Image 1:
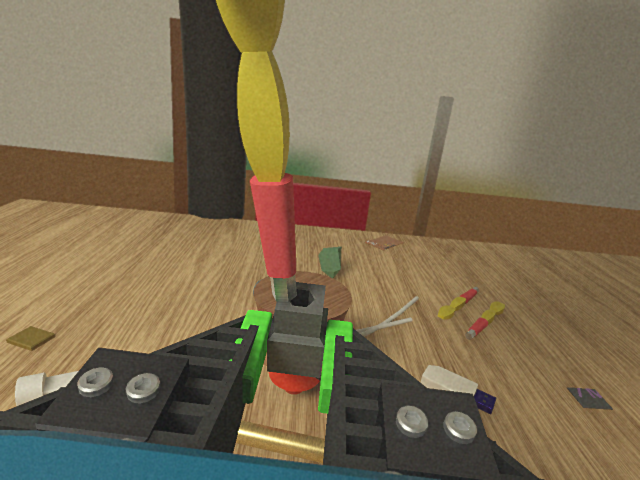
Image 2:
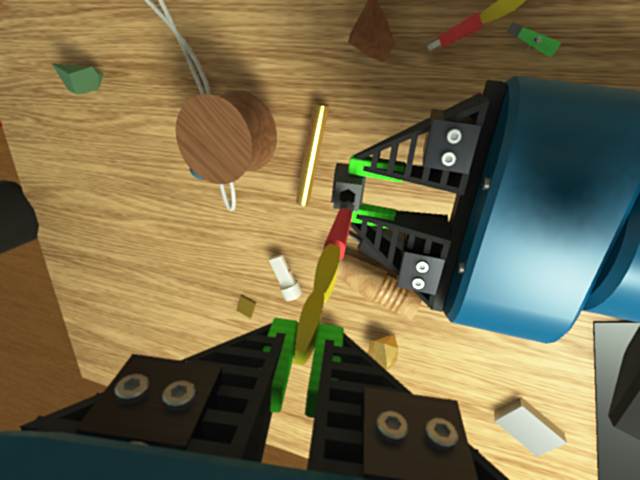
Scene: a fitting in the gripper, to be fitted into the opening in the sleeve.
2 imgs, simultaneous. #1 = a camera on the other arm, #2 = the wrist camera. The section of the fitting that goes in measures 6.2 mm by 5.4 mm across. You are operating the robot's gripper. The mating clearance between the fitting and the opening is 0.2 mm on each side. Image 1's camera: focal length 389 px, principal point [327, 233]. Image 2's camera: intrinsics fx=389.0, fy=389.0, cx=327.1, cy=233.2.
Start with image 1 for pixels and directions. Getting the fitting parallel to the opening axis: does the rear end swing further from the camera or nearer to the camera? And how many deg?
nearer, 6°
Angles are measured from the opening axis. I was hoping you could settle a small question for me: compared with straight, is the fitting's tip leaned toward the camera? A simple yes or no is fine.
Yes
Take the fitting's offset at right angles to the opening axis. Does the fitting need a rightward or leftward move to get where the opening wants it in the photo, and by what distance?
Rightward, 4 mm
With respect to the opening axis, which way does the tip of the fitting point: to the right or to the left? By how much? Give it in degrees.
right, 7°
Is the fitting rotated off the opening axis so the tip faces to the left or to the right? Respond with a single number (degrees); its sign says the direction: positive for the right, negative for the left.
+7
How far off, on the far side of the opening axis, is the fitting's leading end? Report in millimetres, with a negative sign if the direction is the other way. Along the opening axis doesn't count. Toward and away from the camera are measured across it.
0
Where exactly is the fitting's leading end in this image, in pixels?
[284, 295]
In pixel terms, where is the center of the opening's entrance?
[301, 296]
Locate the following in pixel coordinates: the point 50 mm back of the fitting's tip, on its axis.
[260, 80]
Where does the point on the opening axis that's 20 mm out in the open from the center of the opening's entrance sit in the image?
[306, 231]
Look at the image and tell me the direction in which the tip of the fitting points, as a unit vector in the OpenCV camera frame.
[0.04, 0.87, 0.49]
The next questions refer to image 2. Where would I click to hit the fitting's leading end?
[347, 207]
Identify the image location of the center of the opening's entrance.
[347, 197]
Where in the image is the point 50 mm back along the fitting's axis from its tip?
[322, 286]
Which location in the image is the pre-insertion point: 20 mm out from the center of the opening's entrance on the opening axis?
[344, 216]
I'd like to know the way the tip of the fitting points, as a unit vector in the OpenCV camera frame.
[0.20, -0.54, 0.82]
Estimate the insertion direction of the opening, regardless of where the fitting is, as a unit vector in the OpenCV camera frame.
[0.09, -0.43, 0.90]
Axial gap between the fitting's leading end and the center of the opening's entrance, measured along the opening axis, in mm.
1 mm
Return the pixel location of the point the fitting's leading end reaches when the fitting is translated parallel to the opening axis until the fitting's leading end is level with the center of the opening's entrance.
[347, 206]
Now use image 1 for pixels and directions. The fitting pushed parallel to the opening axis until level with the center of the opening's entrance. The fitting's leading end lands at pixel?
[284, 297]
